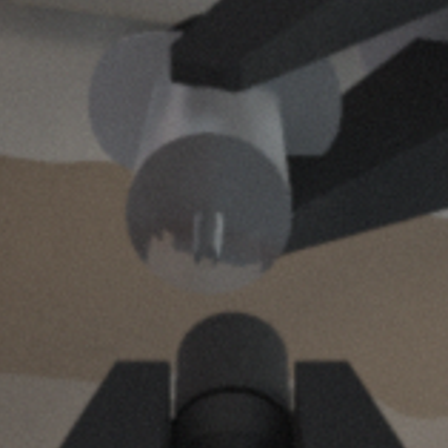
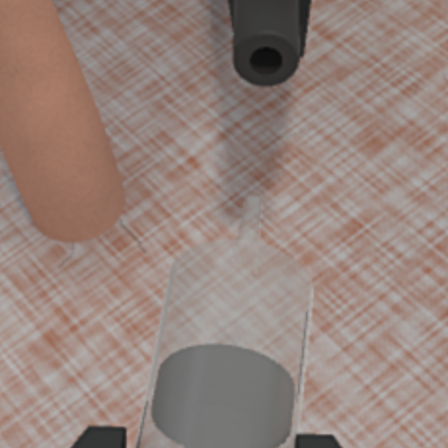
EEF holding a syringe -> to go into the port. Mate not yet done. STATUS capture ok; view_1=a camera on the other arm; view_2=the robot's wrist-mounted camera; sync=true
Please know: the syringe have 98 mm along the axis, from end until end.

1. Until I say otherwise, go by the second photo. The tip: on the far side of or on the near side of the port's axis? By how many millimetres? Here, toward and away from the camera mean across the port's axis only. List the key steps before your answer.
The second photo: tip at (253, 202), port at (266, 61)
The first photo: tip at (206, 257), port at (232, 360)
Let g be the gap along the axis, d the offset away from the second photo's camera, and s the offset to the right in the second photo
s ≈ -1.7 mm
In the second photo it looks 20.3 mm out along the axis: 0.63 g + 0.78 d + 0.01 s = 20.3
In the first photo it looks -3.1 mm across the axis (right is positive): -1.0 d + 0.05 s = -3.1
Solving: g = 28.5 mm, d = 3.0 mm
Answer: 3.0 mm to the far side

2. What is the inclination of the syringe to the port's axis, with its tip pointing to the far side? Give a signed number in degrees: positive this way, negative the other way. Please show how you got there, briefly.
Tip at (253, 202)
30 mm back along its center line: (230, 360)
If it were straight, that would be at (251, 362)
The difference has a component of 0.7 px to the near side
At about 4.02 px/mm, that's 0.7 / 4.02 = 0.2 mm
Its back end leans asin(0.2 / 30) = 0° that way
Answer: 0
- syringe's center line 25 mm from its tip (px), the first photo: (209, 198)
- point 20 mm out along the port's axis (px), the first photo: (232, 276)
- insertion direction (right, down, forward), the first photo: [-0.01, 0.50, -0.86]
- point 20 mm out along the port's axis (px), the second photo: (265, 147)
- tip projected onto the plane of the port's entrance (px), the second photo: (255, 75)
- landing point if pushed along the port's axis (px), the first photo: (201, 374)
